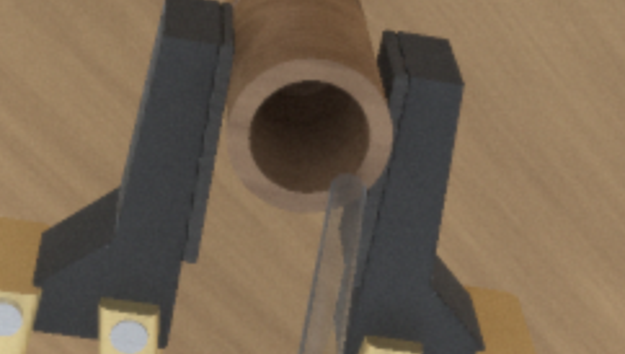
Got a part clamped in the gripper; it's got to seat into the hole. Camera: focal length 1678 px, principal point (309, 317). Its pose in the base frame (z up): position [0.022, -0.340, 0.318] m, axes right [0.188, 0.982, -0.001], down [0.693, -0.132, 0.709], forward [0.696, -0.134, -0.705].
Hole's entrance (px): (309, 137)
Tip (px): (348, 190)
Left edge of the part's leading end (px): (330, 191)
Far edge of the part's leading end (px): (351, 206)
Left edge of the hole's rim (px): (249, 147)
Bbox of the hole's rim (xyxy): [248, 80, 370, 193]
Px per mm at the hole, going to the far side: 8.5
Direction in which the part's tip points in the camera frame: [0.10, -0.53, 0.84]
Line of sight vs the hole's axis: 23 degrees
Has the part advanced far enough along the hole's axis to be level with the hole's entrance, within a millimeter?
Yes
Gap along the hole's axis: 0.5 mm
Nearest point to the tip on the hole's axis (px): (309, 139)
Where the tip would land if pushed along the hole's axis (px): (348, 188)
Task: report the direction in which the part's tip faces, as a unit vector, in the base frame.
[0.24, 0.06, -0.97]
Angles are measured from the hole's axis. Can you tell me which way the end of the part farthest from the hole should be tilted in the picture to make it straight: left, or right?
Right
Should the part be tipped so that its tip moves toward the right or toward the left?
Its tip should move toward the left.
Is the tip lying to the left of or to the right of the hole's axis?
Right
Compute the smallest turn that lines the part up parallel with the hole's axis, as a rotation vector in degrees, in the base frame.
[-9, -2, -2]
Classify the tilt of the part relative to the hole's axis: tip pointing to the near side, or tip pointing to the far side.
Near side
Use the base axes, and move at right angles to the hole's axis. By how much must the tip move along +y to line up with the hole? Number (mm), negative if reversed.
-3.1
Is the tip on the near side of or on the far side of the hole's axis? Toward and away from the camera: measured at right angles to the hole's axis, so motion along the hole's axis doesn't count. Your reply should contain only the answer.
Far side
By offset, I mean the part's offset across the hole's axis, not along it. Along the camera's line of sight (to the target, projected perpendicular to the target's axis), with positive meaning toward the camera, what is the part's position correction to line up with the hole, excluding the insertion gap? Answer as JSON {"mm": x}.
{"mm": 6.7}
